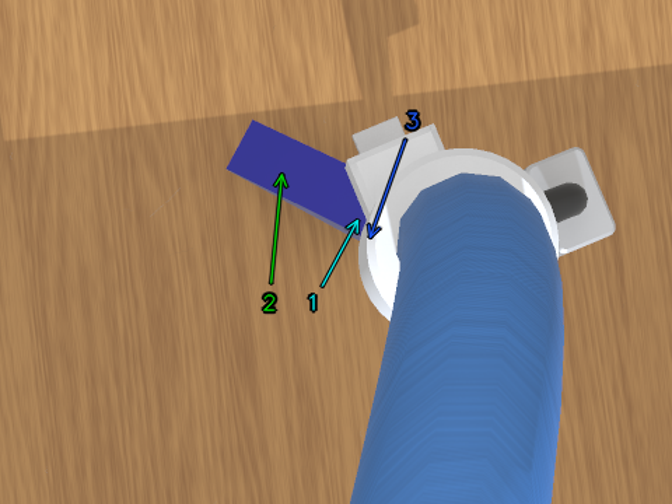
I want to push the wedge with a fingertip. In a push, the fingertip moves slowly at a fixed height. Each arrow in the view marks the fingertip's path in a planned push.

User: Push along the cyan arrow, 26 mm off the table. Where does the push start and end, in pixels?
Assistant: From (322, 286) to (357, 220)

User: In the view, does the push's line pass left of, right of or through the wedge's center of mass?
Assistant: Right of it

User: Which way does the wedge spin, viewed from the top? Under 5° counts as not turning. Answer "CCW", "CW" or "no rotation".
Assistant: CCW
